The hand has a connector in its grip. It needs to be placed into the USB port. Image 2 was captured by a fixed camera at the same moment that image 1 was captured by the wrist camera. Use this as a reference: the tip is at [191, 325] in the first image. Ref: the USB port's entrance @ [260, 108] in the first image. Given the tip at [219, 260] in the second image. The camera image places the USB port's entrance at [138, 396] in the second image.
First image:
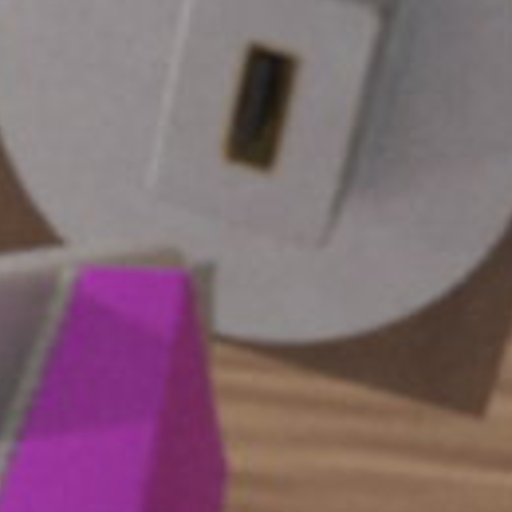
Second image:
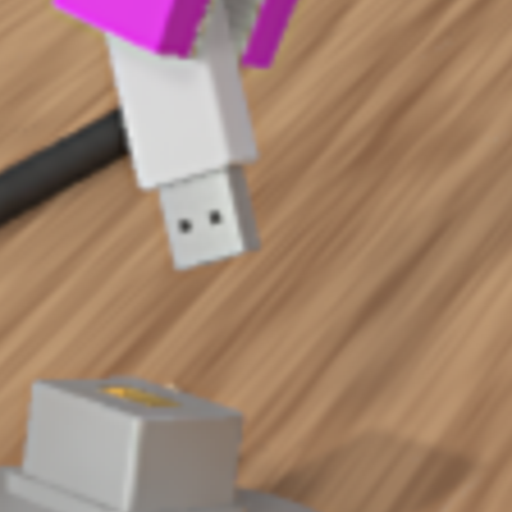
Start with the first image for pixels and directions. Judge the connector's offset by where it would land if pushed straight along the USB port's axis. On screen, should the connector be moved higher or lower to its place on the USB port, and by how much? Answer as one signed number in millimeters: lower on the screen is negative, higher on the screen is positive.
+12.5 mm
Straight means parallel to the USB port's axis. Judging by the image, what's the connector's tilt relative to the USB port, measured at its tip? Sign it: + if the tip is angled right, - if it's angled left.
4°
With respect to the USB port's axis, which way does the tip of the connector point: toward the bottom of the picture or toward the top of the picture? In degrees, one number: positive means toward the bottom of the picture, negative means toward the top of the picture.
+21
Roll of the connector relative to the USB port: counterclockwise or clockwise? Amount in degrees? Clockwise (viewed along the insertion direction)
Counterclockwise, 15°
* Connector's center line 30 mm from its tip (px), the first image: [48, 370]
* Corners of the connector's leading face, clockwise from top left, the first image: [169, 256], [217, 260], [213, 394], [165, 390]
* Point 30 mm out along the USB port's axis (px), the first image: [174, 239]
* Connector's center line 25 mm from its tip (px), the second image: [179, 85]
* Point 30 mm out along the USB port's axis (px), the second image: [164, 186]
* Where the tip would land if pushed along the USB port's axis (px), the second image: [200, 414]
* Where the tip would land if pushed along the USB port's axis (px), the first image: [247, 224]
